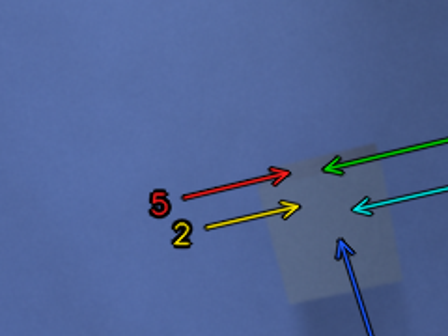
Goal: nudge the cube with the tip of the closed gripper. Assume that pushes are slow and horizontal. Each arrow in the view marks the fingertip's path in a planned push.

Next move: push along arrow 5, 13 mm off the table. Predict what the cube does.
It slides, and turns clockwise by about 25° (seen from above).
